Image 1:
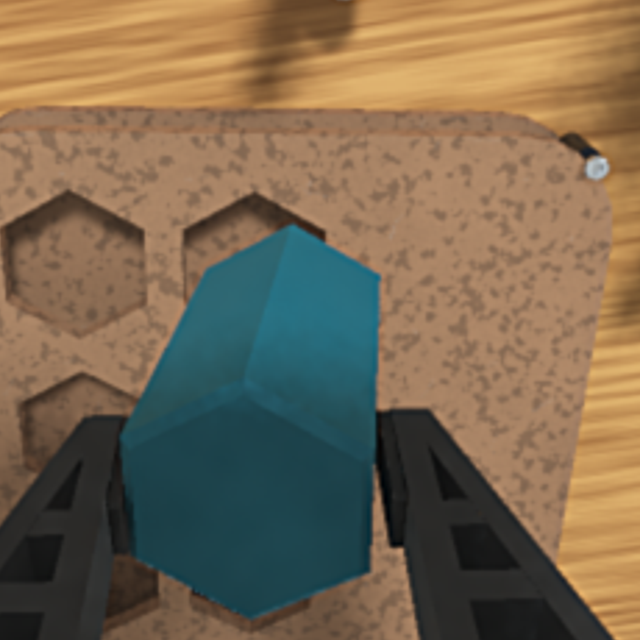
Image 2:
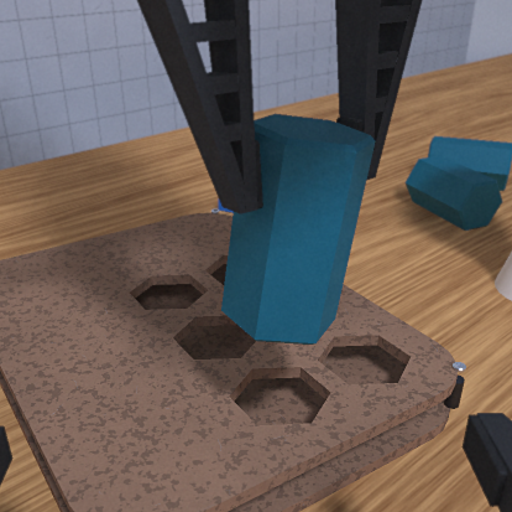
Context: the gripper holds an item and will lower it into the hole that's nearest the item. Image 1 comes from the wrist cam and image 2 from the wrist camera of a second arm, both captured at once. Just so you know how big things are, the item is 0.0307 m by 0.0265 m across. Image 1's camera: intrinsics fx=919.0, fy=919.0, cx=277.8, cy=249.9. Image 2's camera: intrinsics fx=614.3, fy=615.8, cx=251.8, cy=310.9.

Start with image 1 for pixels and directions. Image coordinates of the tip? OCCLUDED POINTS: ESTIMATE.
[293, 314]
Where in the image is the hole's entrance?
[253, 268]
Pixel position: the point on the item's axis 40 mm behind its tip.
[258, 460]
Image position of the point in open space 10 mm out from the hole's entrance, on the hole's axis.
[253, 290]
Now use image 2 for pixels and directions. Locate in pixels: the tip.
[278, 318]
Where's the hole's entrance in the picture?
[280, 394]
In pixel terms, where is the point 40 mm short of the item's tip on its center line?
[304, 170]
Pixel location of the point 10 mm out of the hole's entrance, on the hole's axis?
[280, 367]
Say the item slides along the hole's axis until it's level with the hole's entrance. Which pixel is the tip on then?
[276, 414]
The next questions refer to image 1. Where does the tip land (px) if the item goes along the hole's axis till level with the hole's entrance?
[286, 235]
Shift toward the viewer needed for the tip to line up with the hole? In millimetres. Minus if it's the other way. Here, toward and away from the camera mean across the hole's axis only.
-6.5
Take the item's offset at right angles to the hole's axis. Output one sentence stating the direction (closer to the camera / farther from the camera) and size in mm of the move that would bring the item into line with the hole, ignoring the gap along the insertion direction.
Move it 6.5 mm farther from the camera.
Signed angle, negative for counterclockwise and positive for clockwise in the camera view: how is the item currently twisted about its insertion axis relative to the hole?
-2°
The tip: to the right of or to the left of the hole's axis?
Right
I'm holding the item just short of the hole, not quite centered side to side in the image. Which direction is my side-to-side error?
Rightward.
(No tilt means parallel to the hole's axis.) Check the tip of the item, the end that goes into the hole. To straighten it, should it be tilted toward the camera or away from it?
Toward the camera
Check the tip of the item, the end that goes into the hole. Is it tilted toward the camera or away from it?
Away from it
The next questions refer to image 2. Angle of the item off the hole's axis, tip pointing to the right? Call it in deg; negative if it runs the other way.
-8
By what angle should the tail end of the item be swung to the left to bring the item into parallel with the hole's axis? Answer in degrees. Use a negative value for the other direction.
8
